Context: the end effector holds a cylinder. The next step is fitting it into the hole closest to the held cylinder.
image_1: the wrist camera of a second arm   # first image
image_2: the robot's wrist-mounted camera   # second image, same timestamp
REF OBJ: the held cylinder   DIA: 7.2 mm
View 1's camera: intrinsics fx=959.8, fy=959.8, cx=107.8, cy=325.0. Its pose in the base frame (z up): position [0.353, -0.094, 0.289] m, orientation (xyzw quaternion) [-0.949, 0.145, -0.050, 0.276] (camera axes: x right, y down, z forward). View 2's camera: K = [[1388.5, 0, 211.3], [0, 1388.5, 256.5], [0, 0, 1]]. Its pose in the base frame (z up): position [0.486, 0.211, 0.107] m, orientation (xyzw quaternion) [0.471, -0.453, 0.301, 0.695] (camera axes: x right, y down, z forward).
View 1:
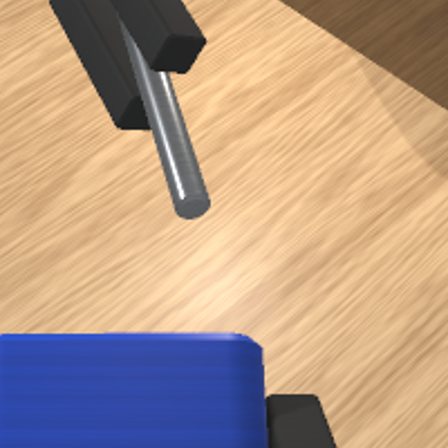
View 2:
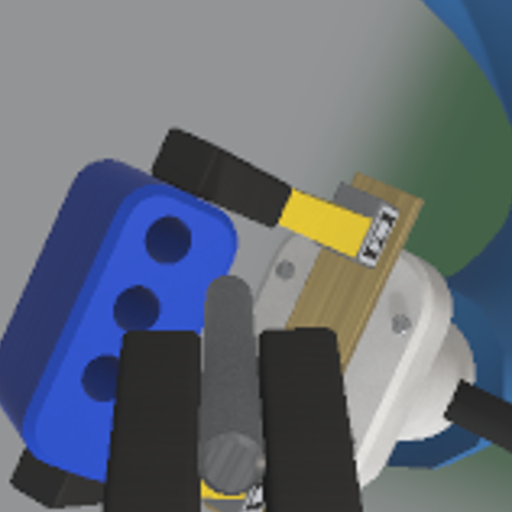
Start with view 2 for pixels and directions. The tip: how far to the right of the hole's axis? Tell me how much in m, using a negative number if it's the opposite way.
0.0004
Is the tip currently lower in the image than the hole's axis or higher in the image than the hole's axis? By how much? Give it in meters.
lower, 0.0033 m
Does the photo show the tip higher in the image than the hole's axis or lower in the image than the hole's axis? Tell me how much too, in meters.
lower, 0.0033 m
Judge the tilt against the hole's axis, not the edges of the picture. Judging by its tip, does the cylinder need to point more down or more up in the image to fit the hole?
down
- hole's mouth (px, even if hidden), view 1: (212, 351)
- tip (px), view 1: (193, 209)
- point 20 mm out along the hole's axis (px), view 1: (208, 253)
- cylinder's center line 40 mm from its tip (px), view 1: (153, 77)
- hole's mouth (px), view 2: (168, 240)
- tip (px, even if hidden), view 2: (228, 296)
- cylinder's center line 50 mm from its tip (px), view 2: (230, 408)
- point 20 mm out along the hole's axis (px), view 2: (207, 264)
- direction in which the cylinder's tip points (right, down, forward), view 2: [0.01, -0.24, 0.97]
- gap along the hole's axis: 0.0286 m
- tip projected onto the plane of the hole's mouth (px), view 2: (170, 258)
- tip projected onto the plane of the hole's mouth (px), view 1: (198, 348)
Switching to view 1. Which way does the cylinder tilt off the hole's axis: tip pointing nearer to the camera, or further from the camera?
nearer
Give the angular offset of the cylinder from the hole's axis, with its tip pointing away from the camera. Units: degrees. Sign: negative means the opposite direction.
-17
